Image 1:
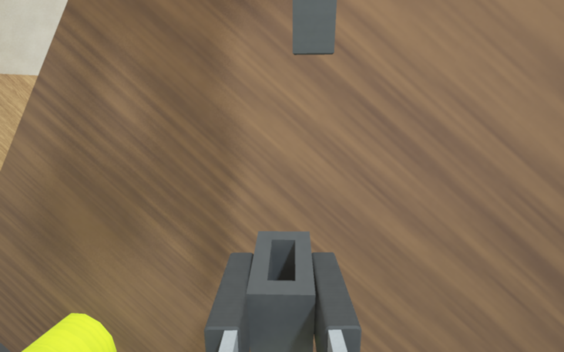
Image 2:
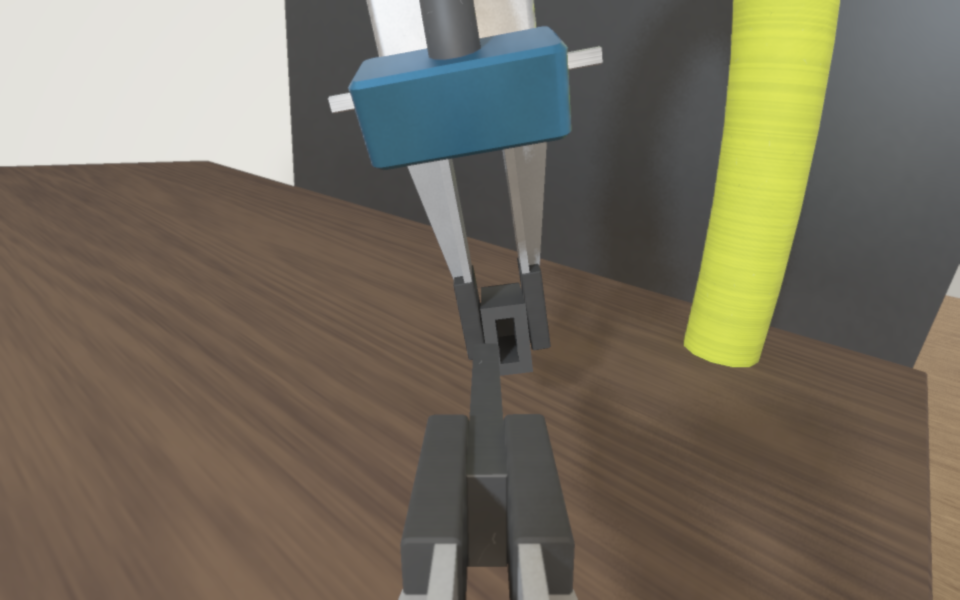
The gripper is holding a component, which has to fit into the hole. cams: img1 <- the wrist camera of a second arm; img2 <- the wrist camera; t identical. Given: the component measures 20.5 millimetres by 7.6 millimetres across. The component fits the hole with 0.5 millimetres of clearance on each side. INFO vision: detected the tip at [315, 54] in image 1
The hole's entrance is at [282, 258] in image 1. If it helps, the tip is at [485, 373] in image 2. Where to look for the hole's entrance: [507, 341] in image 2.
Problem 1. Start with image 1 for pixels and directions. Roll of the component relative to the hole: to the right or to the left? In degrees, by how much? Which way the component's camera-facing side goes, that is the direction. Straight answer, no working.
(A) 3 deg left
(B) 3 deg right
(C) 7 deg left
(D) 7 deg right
C

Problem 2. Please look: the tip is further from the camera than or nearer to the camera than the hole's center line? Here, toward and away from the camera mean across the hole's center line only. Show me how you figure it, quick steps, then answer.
Image 1: tip at [315, 54], hole at [282, 258]
Image 2: tip at [485, 373], hole at [507, 341]
Let g be the gap along the axis, d the offset away from image 1's camera, and s the offset to the right in image 1
s ≈ 8.4 mm
In image 1 it looks 42.3 mm out along the axis: 0.79 g + 0.62 d - 0.03 s = 42.3
In image 2 it looks 9.4 mm out along the axis: 0.34 g + 0.94 d - 0.02 s = 9.4
Solving: g = 64.1 mm, d = -13.0 mm
Answer: Nearer

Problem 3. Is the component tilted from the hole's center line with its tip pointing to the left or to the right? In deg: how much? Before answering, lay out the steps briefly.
Tip at [315, 54]
10 mm back along its center line: [317, 1]
If it were straight, that would be at [317, 1]
The difference has a component of 0.0 px to the left
At about 4.96 px/mm, that's 0.0 / 4.96 = 0.0 mm
Its tail end leans asin(0.0 / 10) = 0° that way
Answer: 0 deg

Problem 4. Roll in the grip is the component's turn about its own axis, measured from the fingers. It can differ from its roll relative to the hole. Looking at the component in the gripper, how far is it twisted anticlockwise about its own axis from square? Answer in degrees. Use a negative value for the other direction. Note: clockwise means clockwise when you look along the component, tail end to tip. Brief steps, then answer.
Across its tip, its midline runs from [298, 54] to [333, 54]
Square in the fingers, that would run from [298, 54] to [333, 54]
So it's rolled about 0°
Answer: 0
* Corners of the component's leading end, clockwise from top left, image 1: [292, 55], [302, 54], [333, 53], [334, 54]
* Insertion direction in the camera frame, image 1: [0.01, 0.92, 0.38]
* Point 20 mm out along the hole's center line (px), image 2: [509, 357]
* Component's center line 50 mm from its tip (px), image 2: [486, 459]
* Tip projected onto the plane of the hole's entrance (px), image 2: [485, 315]
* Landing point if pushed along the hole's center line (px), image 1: [308, 286]
